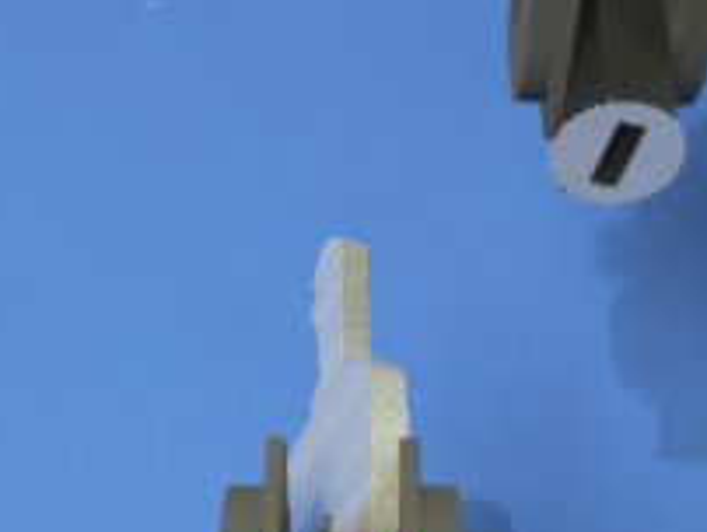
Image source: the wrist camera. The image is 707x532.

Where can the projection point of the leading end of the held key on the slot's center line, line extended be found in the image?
(622, 223)

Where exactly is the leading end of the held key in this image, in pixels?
(337, 249)

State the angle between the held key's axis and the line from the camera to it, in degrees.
42.8

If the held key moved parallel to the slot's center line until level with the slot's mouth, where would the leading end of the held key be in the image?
(340, 181)

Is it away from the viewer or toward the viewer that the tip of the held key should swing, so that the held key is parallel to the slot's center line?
toward

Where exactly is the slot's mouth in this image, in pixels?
(617, 155)

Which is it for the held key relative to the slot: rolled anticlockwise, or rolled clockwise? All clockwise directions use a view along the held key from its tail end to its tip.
clockwise

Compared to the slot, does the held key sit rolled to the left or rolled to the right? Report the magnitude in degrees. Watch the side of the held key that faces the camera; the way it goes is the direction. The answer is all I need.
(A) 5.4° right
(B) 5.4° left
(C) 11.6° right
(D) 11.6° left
C

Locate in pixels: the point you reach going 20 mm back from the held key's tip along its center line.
(339, 389)

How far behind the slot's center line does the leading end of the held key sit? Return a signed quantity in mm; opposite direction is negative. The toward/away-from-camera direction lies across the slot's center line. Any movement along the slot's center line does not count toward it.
2.3

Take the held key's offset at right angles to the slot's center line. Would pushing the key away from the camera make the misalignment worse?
Yes

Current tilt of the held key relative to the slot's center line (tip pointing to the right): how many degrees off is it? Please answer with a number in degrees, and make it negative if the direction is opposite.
-2.9

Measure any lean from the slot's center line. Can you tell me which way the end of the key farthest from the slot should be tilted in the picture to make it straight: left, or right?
Left

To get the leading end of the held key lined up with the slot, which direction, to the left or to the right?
right

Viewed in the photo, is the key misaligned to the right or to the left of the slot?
Left

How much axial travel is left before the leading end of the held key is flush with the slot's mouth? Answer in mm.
10.0 mm

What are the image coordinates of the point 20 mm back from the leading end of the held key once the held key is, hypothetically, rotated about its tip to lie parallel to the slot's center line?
(331, 398)
